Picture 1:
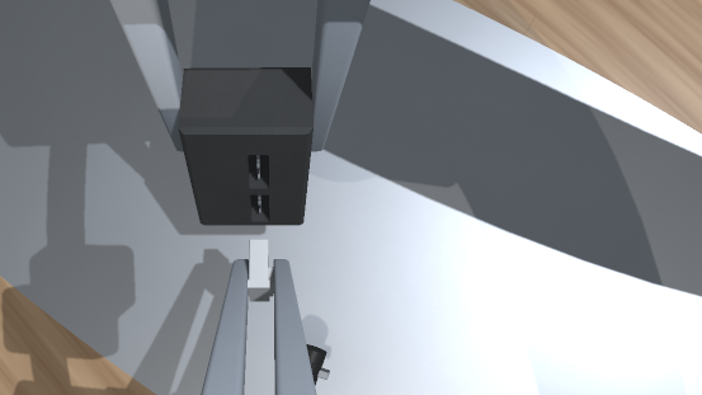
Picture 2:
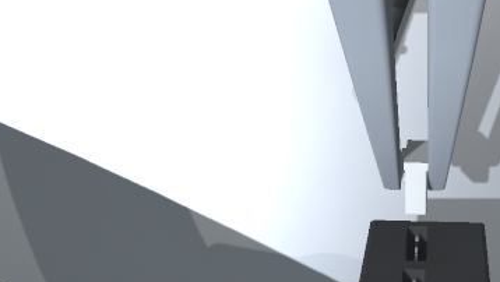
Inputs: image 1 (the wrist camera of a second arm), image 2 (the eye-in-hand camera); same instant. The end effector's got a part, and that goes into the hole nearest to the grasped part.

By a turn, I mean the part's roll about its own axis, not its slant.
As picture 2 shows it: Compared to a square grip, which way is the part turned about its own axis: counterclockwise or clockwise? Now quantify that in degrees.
0 degrees

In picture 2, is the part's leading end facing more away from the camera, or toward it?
Away
